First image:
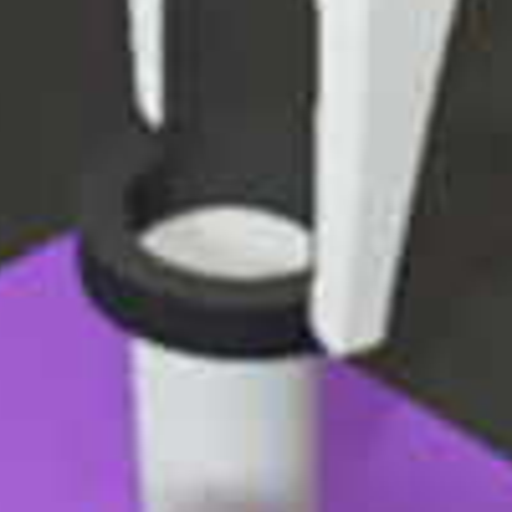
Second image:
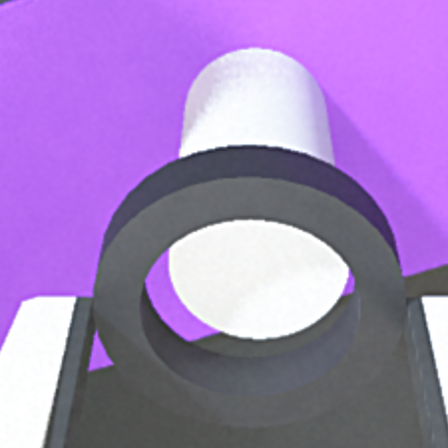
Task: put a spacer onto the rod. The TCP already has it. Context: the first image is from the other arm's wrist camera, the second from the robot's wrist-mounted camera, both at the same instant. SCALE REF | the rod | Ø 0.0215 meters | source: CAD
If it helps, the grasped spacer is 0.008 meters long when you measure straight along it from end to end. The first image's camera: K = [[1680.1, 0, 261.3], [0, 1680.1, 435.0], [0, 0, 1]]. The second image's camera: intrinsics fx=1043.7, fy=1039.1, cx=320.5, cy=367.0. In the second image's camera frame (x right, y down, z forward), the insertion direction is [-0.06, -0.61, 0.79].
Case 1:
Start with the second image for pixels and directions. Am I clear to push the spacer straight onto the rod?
No. Swing the spacer's tail end 2° nearer to the camera, pivoting on its leading end. Then slide it straight on.
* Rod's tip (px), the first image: [226, 266]
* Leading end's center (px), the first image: [238, 263]
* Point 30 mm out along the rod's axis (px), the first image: [222, 21]
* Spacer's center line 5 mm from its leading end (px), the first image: [240, 225]
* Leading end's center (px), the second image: [250, 276]
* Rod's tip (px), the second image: [259, 265]
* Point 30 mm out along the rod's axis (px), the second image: [263, 428]
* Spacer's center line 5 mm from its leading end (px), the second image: [250, 301]
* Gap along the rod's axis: 0.9 mm
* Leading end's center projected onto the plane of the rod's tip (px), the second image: [250, 272]
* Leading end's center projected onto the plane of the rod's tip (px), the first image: [238, 269]
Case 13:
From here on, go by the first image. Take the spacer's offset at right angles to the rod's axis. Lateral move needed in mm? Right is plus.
-1.3 mm
